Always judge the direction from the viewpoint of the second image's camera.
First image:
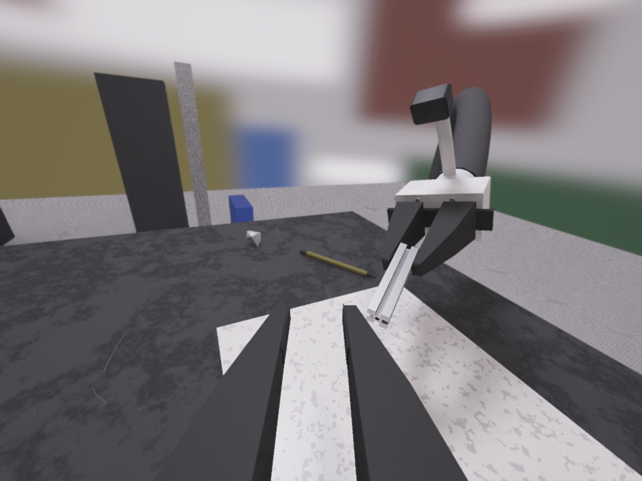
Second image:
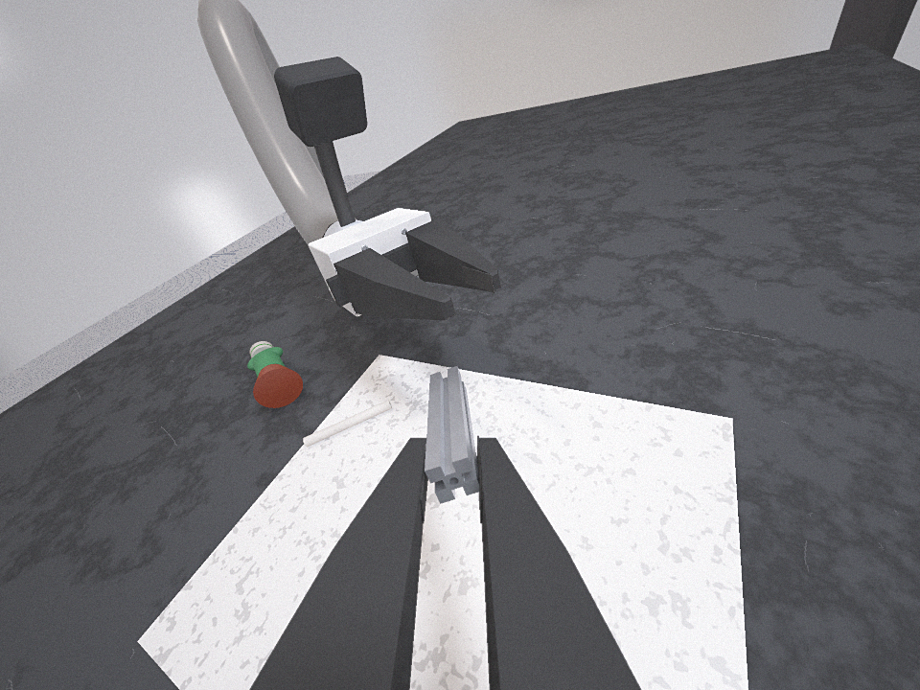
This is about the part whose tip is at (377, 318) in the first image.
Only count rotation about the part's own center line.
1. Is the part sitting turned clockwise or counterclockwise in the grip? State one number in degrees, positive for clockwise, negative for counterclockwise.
-19
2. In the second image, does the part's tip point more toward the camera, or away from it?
Away
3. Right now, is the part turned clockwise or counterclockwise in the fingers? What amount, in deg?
Counterclockwise, 19°
